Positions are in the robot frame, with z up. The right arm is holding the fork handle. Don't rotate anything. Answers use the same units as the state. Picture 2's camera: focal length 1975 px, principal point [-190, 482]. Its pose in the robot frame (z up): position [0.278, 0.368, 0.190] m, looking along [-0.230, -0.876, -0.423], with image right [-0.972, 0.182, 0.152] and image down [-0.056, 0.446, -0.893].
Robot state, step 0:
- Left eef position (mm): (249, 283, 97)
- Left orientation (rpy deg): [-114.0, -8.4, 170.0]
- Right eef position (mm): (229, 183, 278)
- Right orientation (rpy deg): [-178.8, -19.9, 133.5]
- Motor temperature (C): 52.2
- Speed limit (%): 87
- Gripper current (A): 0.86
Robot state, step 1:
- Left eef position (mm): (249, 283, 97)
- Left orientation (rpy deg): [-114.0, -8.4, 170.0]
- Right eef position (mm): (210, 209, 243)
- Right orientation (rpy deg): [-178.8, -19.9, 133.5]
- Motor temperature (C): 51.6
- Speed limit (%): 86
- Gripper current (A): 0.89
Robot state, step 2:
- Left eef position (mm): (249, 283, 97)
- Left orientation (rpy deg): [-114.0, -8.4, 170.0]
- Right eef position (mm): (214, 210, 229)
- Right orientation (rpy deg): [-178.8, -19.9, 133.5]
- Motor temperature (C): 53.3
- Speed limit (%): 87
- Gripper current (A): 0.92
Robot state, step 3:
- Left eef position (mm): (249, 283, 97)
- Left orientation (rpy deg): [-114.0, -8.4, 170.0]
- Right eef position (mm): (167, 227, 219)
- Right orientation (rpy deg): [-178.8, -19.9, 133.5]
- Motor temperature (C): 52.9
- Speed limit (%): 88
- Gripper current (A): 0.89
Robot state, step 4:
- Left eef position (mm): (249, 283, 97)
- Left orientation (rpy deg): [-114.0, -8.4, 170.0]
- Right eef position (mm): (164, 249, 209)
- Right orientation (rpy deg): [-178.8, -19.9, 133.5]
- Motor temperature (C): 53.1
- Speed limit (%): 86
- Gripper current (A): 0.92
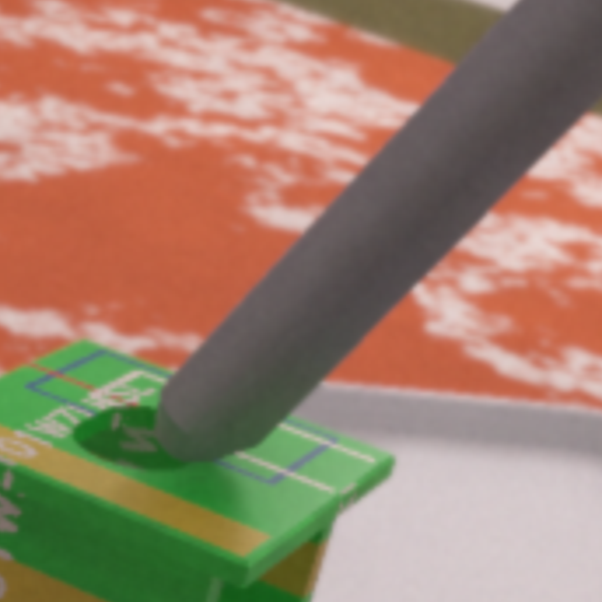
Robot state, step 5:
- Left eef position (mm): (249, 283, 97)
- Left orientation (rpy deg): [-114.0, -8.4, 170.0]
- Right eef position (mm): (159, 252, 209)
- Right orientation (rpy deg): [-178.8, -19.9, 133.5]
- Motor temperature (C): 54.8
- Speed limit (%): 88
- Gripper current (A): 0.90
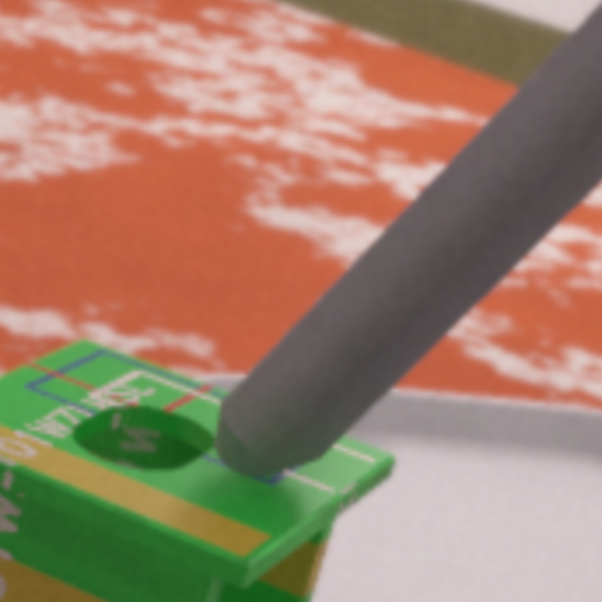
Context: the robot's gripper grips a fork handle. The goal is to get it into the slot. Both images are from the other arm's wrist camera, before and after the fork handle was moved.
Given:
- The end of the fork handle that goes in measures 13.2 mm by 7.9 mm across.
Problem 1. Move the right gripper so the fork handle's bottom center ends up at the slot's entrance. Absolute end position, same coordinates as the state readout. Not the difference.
(166, 245, 208)
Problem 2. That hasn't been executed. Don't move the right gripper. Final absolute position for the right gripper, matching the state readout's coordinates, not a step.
(159, 252, 209)
